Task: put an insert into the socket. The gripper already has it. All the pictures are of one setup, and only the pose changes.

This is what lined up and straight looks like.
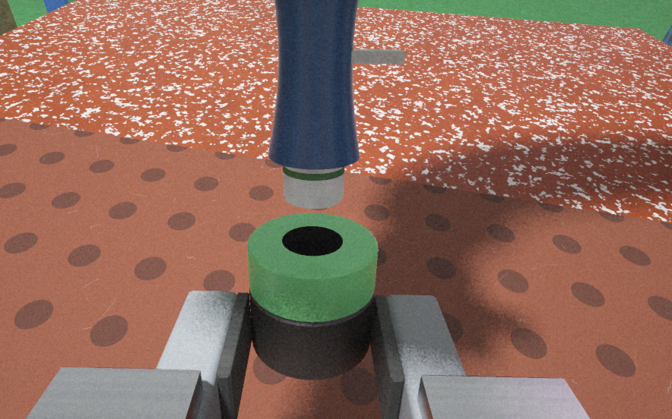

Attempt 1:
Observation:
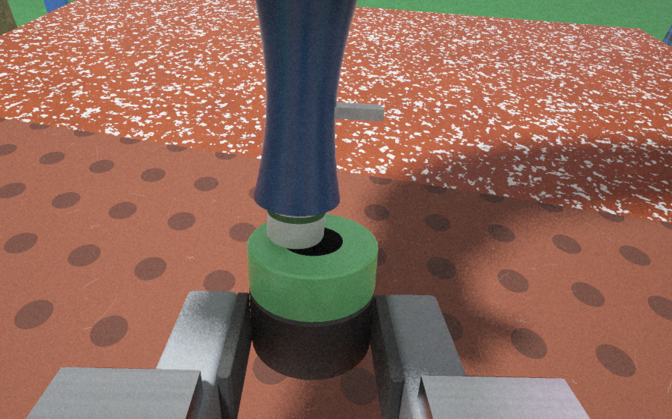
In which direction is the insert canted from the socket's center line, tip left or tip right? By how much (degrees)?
2° left
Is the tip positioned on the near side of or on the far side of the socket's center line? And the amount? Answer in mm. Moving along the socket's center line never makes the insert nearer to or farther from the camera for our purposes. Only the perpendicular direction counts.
1.4 mm to the far side
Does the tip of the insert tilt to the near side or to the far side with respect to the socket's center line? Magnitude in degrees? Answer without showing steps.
1° to the far side
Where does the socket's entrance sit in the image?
[312, 240]
